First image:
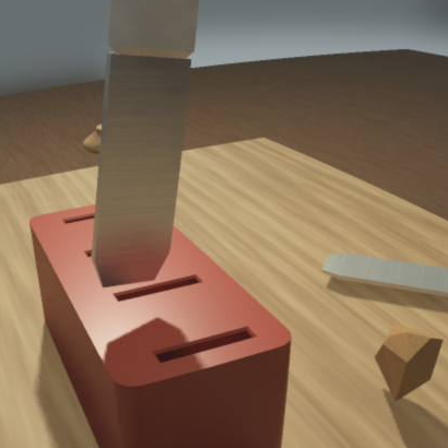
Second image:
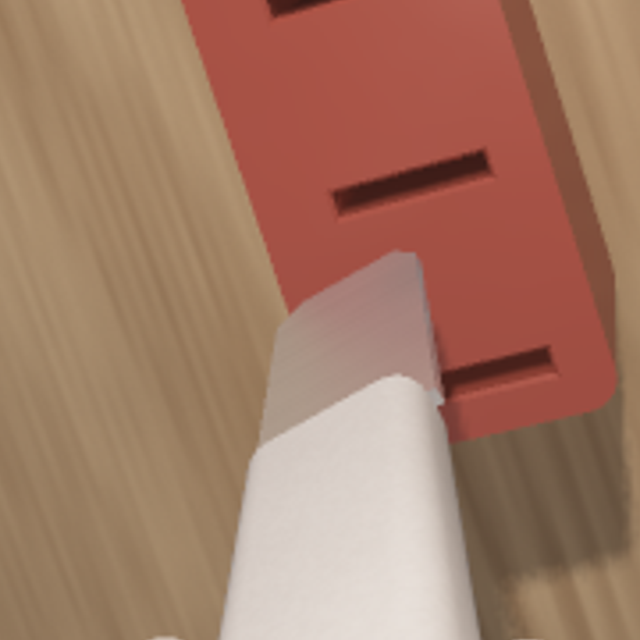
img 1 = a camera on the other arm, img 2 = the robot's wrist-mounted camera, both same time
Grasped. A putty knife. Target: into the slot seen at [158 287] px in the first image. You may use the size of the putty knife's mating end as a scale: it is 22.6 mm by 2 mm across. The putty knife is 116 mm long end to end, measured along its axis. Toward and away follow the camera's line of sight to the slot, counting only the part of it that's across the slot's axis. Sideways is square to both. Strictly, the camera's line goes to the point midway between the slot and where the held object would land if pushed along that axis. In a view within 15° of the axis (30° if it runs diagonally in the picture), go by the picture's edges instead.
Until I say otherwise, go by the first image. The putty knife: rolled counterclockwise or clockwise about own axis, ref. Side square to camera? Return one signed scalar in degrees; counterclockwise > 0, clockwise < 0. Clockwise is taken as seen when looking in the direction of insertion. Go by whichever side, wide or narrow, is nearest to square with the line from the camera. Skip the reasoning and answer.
33
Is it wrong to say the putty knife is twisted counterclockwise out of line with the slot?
No
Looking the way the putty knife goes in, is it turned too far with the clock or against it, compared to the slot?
Against it
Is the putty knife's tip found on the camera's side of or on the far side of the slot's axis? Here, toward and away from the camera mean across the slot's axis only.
Camera's side
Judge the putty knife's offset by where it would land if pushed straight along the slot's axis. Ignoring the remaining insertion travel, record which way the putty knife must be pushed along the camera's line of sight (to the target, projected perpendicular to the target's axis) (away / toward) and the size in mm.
Away, 12.1 mm
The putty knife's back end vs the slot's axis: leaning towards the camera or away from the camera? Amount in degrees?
Away, 4°
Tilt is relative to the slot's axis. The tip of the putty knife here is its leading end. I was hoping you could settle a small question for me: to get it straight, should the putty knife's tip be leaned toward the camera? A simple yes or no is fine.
No
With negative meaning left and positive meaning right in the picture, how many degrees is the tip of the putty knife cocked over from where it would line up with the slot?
-10°
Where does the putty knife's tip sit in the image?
(128, 283)
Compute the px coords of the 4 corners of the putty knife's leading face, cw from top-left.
(101, 286), (152, 278), (154, 280), (103, 287)
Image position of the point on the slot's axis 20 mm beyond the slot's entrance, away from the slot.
(154, 222)
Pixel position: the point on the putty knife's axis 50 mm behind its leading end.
(147, 91)
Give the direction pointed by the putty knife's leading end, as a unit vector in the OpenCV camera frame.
[-0.06, 0.93, 0.36]
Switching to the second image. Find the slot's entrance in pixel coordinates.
(410, 186)
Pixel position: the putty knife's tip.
(349, 279)
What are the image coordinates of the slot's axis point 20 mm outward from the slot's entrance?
(390, 228)
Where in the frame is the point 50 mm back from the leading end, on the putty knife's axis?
(347, 413)
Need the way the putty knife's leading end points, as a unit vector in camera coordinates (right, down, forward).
[-0.03, -0.10, 0.99]
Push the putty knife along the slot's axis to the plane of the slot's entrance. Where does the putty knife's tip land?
(358, 259)
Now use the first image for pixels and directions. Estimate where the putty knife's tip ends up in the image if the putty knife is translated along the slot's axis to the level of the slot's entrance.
(131, 311)
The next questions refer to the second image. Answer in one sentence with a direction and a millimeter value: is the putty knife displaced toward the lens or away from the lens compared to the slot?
It is displaced 14.3 mm away from the lens.
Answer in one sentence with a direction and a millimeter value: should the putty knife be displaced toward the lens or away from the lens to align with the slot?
It should be displaced 14.3 mm toward the lens.
